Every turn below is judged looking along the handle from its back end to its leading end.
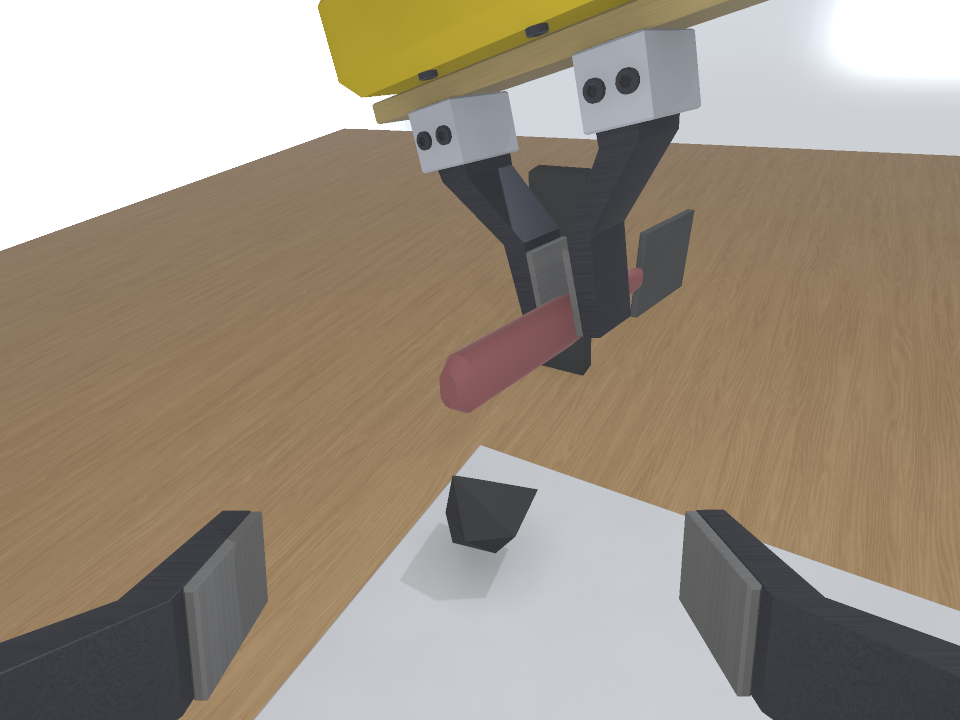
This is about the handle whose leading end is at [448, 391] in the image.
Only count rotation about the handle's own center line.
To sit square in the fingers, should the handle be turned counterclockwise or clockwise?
Clockwise
